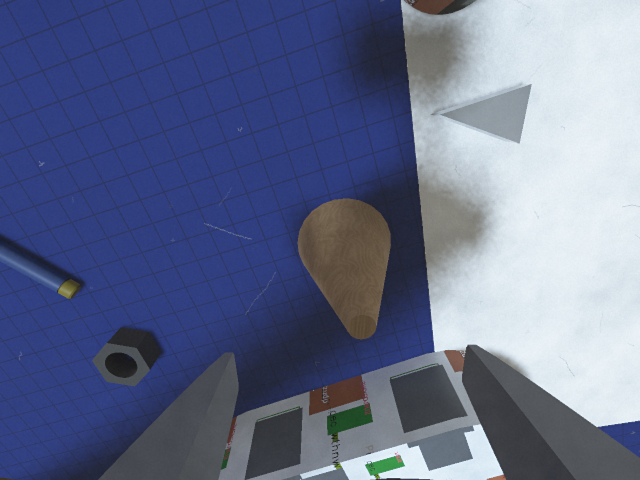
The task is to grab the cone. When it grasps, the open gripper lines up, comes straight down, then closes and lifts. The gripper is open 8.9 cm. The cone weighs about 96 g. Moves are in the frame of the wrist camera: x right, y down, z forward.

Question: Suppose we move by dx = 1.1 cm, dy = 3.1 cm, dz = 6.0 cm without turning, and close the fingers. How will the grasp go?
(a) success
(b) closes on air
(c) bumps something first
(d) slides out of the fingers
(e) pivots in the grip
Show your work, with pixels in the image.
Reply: Open fingertips: [282, 383] and [439, 378]
Their height above the table: 8.4 cm
Way in: clear.
Between the pads: nothing. They close 3.0 cm to the side of it.
Answer: b
